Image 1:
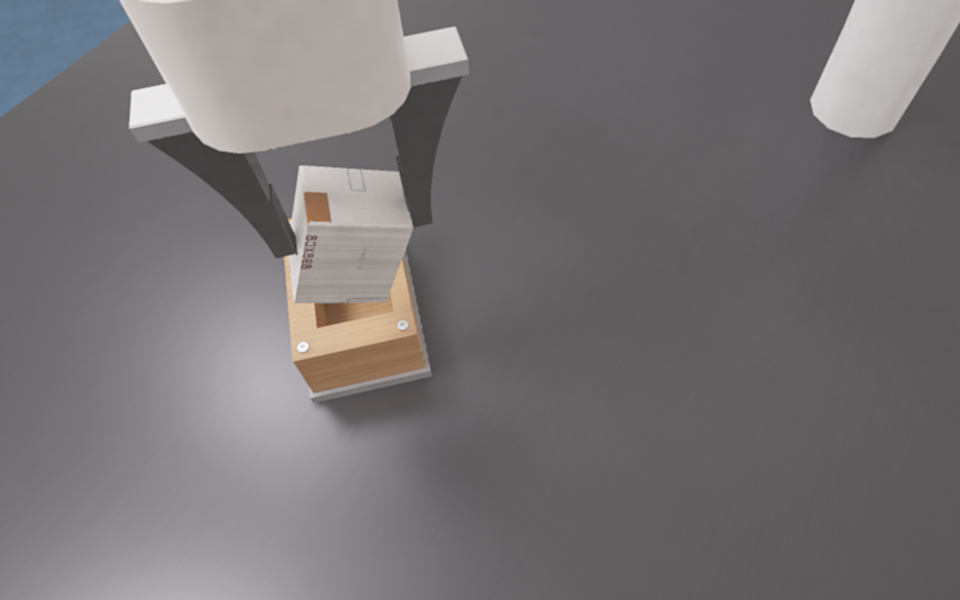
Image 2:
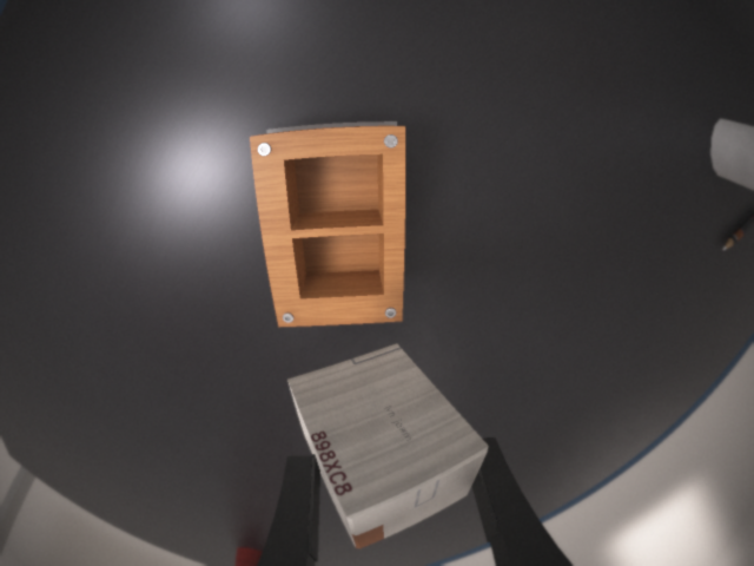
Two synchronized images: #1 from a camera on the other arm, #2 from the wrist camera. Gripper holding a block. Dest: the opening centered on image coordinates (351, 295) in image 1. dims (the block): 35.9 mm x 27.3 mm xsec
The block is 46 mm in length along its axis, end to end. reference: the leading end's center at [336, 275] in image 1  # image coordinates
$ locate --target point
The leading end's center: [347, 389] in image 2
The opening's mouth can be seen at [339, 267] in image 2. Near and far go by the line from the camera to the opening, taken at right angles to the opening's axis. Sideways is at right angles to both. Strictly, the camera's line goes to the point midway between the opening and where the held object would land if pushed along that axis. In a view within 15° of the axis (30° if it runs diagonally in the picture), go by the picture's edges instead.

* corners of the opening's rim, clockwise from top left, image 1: [311, 280], [385, 264], [393, 311], [316, 328]
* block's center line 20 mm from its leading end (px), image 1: [344, 243]
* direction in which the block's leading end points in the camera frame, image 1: [-0.31, 0.58, 0.75]
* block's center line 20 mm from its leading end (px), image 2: [373, 434]
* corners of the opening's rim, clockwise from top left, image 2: [291, 238], [383, 233], [384, 294], [300, 298]
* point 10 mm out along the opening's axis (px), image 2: [339, 278]
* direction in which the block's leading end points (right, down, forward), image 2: [-0.42, -0.43, 0.80]
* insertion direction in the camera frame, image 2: [-0.05, -0.48, 0.87]
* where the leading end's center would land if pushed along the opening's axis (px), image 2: [346, 311]
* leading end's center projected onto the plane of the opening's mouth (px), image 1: [361, 333]
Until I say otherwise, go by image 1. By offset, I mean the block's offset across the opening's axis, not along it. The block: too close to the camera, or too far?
Too close
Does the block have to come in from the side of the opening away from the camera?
No
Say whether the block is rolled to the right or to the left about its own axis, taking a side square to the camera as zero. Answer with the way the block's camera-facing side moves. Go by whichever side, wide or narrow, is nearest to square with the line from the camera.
right
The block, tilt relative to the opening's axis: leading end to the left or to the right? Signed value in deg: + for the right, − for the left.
-21
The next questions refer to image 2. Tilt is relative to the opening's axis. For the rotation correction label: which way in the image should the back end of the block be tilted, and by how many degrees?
Left, 22°
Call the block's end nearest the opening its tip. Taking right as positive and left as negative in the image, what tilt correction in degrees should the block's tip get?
22°
